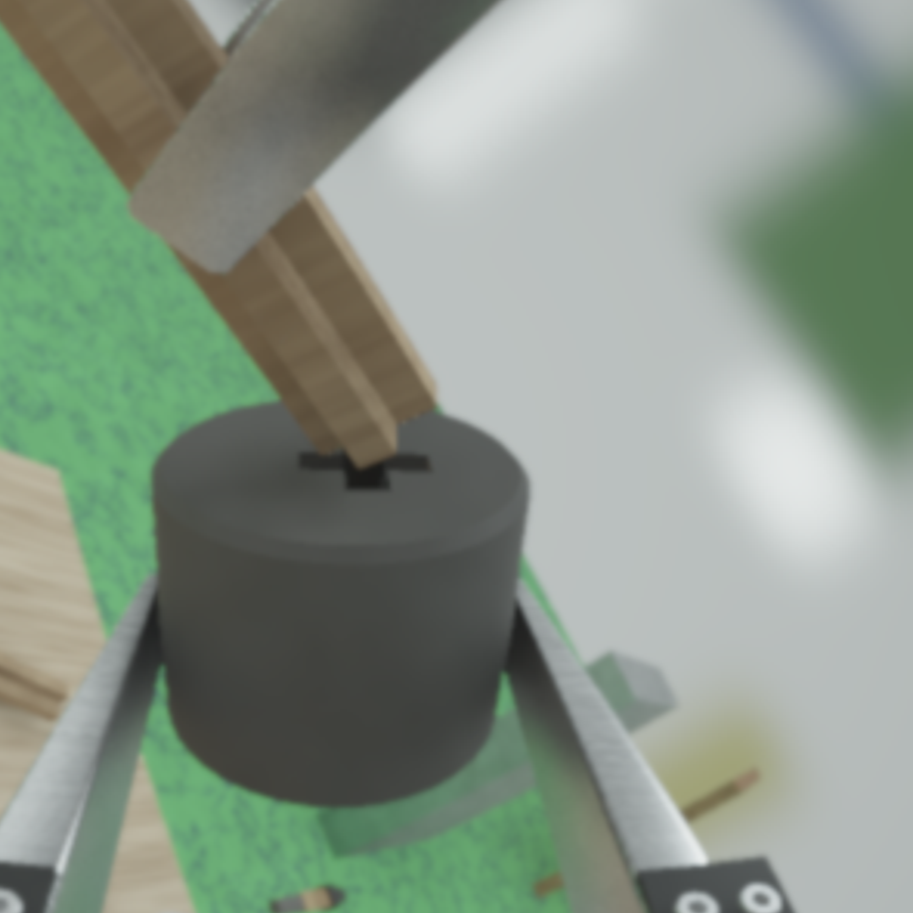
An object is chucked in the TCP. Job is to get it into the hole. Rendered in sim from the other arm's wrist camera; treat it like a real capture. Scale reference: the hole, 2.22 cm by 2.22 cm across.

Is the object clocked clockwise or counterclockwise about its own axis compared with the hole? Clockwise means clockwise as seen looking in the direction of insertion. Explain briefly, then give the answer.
Across its tip, its midline runs from (326,444) to (436,398)
Matched to the hole, that would run from (326,449) to (435,392)
So it's rolled about 8° clockwise
Answer: clockwise
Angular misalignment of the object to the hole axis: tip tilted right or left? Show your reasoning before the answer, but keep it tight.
Tip at (380,421)
50 mm back along its center line: (210,172)
If it were straight, that would be at (391,113)
The difference has a component of 173.6 px left
At about 6.84 px/mm, that's 173.6 / 6.84 = 25.4 mm
Its tail end leans asin(25.4 / 50) = 31° that way, so its tip points right
Answer: right
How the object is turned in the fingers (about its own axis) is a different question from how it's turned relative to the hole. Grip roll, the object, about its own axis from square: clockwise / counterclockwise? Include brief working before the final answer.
Across its tip, its midline runs from (326,444) to (436,398)
Square in the fingers, that would run from (326,449) to (435,392)
So it's rolled about 8° clockwise
Answer: clockwise
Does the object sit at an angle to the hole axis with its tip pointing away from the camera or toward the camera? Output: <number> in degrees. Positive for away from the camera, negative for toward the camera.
+16
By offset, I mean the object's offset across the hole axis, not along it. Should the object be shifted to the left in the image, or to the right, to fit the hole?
It should be shifted to the left.
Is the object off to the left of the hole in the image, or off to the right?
It's off to the right.
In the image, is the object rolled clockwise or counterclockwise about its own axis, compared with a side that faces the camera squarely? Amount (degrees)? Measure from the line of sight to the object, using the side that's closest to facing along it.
20° clockwise
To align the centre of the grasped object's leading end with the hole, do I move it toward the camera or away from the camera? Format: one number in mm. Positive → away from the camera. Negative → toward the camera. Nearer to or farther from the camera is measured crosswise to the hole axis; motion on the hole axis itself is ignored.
-0.8
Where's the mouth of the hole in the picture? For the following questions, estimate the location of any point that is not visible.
(364,461)
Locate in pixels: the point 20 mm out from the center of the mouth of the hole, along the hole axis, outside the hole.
(369,347)
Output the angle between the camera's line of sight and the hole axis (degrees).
66
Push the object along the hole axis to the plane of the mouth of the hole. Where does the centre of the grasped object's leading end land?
(378,460)
